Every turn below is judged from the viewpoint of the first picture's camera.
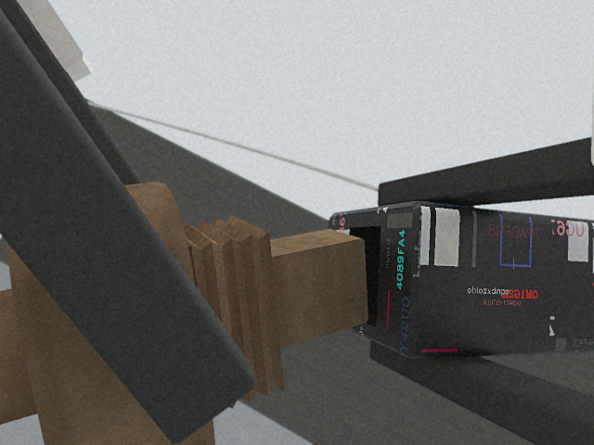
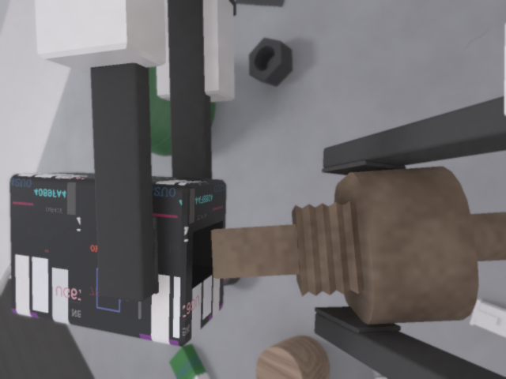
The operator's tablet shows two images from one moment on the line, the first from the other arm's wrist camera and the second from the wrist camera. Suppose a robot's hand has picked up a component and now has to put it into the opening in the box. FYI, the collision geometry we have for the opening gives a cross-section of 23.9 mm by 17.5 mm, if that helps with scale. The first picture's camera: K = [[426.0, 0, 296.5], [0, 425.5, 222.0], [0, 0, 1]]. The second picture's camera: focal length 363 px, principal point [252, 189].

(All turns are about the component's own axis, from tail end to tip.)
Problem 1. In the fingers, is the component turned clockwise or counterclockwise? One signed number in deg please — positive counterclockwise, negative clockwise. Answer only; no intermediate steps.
-2
